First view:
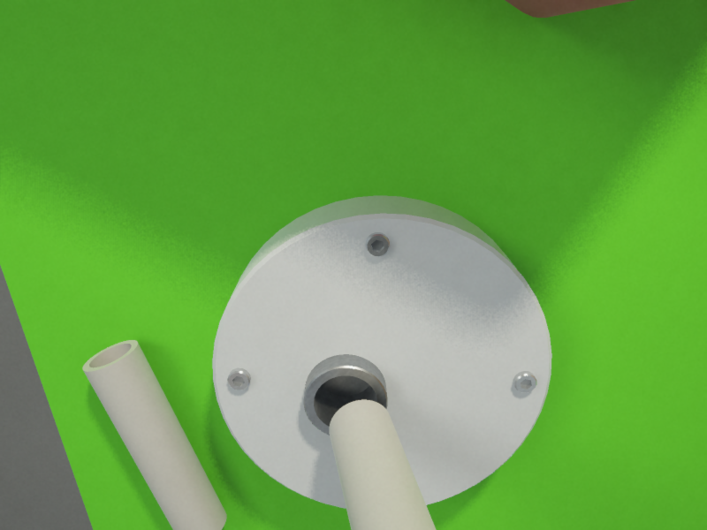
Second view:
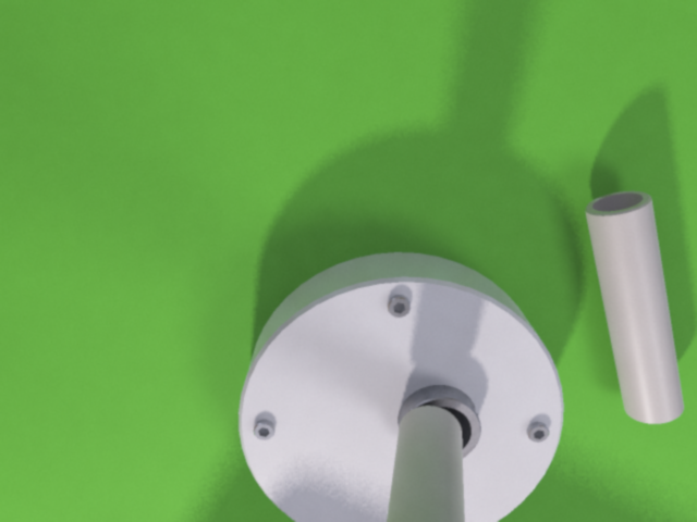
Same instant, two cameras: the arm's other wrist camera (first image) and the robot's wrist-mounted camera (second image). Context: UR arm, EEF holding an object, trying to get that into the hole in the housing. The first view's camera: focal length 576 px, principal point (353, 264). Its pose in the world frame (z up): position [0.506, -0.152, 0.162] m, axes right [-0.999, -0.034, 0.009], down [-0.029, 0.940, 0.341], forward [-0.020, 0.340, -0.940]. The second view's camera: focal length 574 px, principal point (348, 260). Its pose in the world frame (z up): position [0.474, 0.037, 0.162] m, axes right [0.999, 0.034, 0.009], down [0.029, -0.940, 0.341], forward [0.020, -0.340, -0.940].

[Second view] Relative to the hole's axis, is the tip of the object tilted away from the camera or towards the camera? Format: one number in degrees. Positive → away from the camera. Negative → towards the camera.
3
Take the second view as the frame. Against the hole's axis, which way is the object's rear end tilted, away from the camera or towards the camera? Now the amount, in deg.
3° towards
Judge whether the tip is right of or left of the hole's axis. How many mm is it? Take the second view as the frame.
2.8 mm left
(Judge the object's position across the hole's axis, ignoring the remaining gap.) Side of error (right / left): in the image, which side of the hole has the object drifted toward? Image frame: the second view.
Left
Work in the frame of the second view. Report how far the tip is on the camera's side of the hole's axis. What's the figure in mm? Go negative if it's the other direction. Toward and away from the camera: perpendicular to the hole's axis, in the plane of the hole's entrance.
4.8
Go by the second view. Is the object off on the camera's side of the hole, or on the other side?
the camera's side
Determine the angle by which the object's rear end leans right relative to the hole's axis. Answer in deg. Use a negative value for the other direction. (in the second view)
-9
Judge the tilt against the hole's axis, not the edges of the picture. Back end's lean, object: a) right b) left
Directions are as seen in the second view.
b
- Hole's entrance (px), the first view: (345, 403)
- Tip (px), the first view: (360, 427)
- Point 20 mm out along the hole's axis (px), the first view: (345, 450)
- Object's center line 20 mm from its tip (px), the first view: (376, 478)
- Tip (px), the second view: (430, 432)
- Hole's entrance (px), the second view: (440, 433)
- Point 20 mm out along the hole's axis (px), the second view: (453, 483)
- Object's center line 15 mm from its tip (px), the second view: (428, 469)
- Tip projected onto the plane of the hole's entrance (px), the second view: (427, 421)
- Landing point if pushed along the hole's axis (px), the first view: (359, 415)
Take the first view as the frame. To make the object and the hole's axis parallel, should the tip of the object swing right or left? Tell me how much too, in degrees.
10° right
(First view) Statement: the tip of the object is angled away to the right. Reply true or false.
false
